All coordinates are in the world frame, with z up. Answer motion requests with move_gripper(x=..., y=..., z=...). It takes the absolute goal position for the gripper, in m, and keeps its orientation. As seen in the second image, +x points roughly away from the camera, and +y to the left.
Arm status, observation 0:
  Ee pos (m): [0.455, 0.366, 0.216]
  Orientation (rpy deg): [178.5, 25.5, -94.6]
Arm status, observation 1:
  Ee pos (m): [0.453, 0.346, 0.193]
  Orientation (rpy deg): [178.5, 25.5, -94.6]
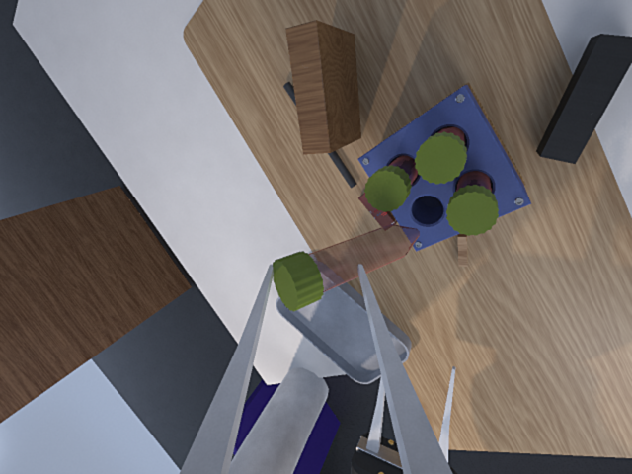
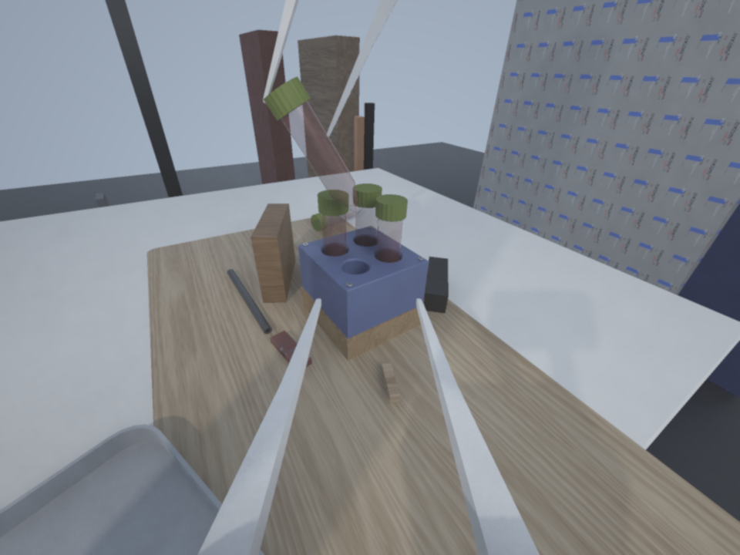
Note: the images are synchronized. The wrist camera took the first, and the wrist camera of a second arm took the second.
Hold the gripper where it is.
move_gripper(x=0.453, y=0.346, z=0.193)
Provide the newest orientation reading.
[178.5, 25.5, -94.6]
